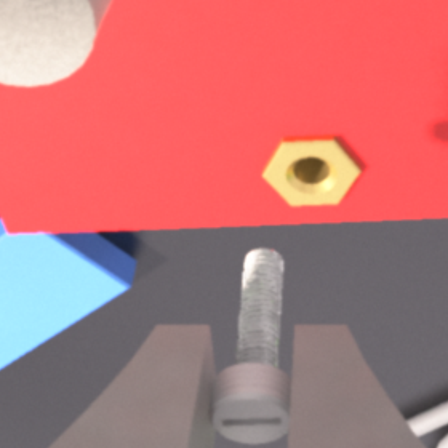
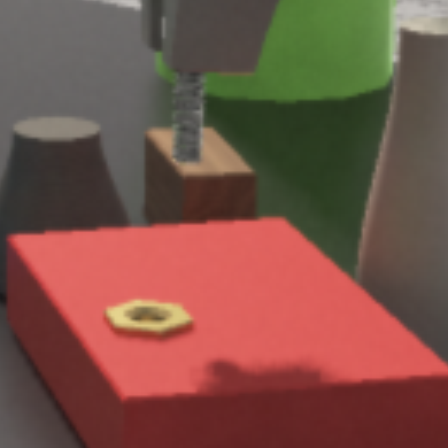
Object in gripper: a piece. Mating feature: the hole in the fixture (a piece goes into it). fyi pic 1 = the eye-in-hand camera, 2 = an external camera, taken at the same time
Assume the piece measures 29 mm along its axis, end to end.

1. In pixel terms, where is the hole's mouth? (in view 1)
[311, 175]
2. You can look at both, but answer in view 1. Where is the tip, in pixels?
[264, 261]
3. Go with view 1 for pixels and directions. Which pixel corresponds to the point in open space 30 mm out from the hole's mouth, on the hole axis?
[307, 302]
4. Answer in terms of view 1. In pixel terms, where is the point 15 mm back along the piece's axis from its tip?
[258, 337]
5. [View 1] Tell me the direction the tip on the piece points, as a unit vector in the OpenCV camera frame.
[0.00, -0.67, 0.75]
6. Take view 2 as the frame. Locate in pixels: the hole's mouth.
[148, 314]
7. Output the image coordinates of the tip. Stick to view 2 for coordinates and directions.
[187, 160]
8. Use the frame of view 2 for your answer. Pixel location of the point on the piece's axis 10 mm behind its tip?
[188, 110]
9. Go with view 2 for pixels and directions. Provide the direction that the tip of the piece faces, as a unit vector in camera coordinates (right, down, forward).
[0.00, 0.97, 0.23]
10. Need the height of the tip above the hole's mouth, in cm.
2.91
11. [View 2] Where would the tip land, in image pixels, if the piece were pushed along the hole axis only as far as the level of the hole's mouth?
[184, 301]
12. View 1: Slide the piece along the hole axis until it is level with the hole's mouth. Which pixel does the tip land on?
[273, 139]
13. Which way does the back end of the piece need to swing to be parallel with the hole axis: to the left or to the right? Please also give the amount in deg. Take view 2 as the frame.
1° left
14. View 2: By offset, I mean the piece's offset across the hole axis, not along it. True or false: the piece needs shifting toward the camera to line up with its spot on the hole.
True
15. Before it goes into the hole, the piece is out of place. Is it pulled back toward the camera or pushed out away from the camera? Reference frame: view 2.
Pushed out
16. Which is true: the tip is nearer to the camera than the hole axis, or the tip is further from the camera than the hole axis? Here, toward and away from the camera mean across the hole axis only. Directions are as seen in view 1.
nearer
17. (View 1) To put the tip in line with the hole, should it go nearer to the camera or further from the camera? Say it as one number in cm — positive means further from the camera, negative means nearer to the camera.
0.83
